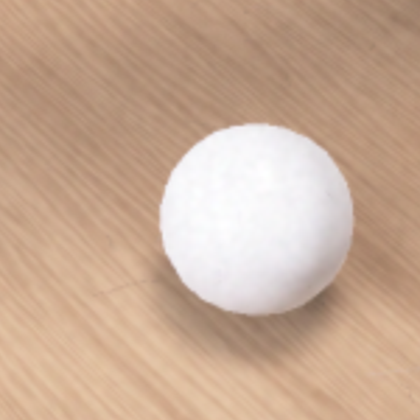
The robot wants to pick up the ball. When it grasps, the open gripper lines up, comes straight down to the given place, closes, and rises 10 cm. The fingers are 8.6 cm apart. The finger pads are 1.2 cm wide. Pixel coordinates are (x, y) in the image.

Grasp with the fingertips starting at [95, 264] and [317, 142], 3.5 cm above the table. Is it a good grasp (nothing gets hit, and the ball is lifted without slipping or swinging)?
Yes
